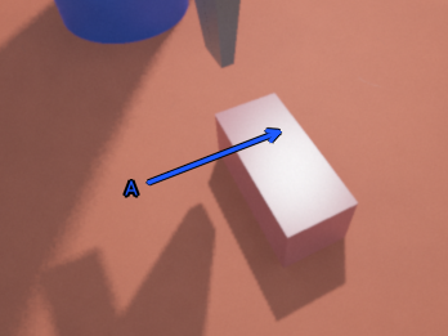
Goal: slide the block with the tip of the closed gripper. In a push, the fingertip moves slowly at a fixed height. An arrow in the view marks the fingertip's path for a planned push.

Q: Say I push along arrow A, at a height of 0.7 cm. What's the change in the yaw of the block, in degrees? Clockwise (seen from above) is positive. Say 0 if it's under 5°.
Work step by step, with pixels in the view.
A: The push goes from [148, 182] to [278, 131].
In the view, it goes mostly right.
The center of mass is at [278, 174]. Projected to the push's height, it's at [278, 182].
The push's line passes above the center of mass.
Pushing right, above the center of mass, turns it clockwise.
Answer: 45
